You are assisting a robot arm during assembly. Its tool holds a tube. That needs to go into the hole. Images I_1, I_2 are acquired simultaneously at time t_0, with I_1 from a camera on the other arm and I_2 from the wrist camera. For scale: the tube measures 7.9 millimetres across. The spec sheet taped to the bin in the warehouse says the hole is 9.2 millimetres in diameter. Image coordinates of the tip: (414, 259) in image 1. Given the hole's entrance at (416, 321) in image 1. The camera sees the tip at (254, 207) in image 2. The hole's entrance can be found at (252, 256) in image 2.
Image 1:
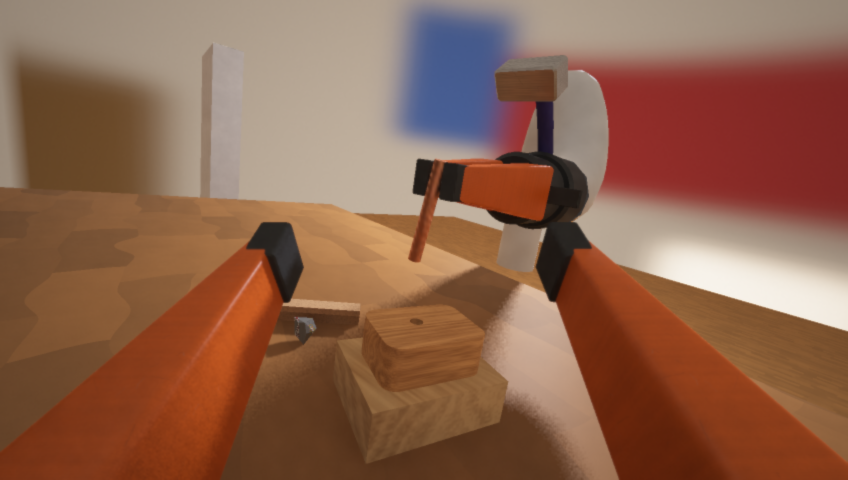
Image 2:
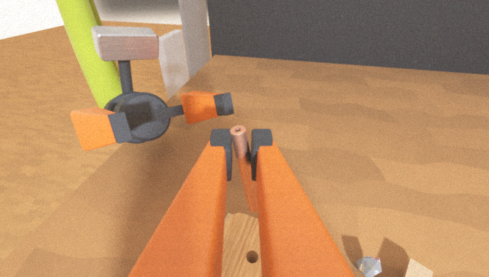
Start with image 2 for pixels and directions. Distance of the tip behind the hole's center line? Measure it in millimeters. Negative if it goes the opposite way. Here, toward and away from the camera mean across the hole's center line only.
+11.4
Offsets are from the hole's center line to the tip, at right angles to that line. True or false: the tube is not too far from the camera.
False
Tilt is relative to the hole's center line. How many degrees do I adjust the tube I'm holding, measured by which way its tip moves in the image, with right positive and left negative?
-9.5°
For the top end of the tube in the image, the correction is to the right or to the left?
right
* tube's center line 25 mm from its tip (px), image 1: (424, 221)
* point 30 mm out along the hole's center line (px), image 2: (253, 235)
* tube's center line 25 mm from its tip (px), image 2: (248, 181)
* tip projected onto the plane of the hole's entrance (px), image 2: (252, 241)
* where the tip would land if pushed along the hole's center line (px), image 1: (404, 326)
